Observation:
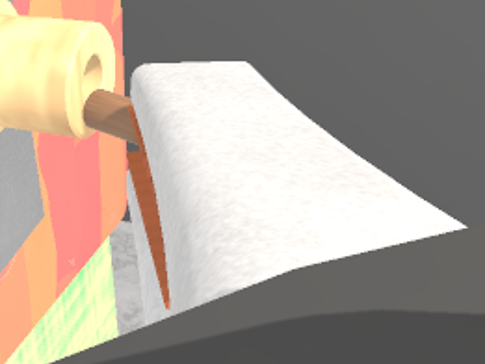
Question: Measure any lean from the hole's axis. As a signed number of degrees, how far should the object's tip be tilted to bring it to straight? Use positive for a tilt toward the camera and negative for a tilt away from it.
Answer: +16°
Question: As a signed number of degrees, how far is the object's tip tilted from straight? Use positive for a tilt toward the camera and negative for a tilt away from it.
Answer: -16°
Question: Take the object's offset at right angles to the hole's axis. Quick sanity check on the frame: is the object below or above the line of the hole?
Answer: Below
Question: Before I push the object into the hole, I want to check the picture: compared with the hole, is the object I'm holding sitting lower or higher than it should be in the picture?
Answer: lower
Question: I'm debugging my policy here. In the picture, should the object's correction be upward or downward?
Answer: Upward
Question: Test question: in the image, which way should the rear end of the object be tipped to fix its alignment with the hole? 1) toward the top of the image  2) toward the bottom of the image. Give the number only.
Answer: 1
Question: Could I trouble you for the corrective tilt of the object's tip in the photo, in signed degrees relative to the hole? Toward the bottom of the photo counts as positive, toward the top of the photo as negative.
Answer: +9°
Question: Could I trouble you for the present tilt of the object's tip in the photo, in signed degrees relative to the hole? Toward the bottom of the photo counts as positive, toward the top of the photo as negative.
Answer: -9°
